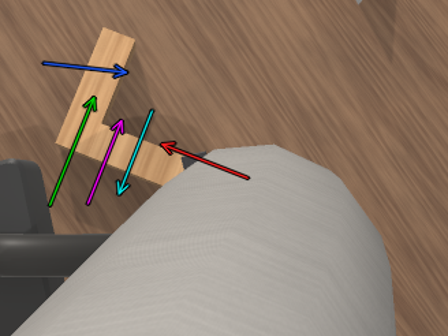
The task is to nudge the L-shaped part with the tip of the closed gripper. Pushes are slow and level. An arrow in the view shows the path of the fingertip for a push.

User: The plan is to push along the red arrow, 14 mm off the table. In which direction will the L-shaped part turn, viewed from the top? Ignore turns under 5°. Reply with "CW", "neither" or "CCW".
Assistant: neither
